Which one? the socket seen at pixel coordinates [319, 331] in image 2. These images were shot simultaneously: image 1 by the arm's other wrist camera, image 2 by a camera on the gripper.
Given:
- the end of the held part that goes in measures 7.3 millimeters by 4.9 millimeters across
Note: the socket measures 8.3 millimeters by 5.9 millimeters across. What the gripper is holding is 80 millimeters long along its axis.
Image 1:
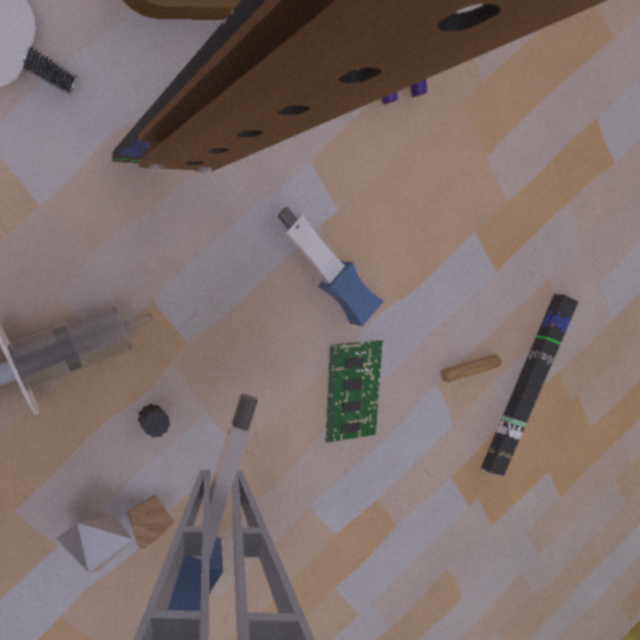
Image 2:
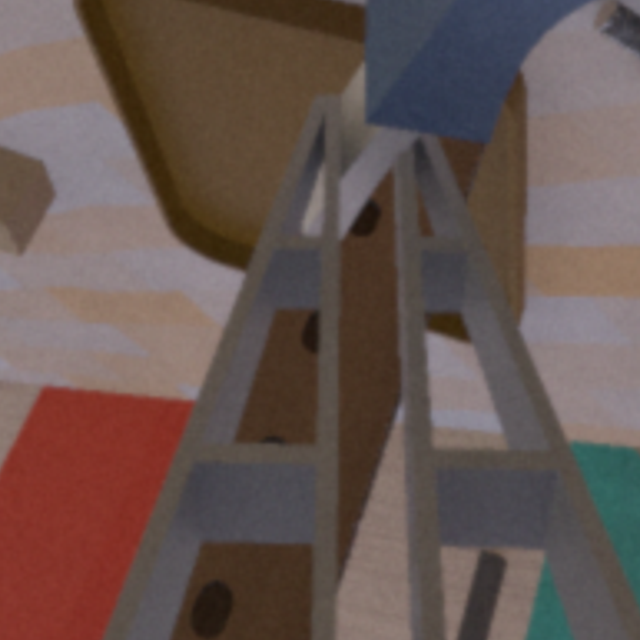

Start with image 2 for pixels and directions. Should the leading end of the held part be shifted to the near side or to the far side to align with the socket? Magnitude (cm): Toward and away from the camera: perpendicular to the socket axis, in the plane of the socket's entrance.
Far side, 1.11 cm
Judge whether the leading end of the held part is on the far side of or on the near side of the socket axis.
Near side
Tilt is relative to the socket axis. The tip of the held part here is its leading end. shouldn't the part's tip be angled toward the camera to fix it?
yes
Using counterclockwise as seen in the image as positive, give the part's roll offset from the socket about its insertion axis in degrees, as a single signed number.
20
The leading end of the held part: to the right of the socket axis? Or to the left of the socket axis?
Left
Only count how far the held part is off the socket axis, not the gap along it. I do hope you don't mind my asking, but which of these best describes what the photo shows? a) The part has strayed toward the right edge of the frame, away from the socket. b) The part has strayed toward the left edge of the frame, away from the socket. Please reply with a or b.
b
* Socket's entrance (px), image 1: [249, 133]
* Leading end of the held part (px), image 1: [249, 397]
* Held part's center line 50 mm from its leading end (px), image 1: [198, 555]
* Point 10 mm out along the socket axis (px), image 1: [249, 174]
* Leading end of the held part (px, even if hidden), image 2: [306, 212]
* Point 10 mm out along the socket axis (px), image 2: [319, 309]
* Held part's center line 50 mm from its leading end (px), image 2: [434, 34]
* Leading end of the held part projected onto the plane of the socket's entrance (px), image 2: [313, 394]
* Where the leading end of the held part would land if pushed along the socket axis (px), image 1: [256, 123]
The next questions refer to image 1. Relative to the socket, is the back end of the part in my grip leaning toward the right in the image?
No
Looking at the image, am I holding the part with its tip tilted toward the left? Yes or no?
No
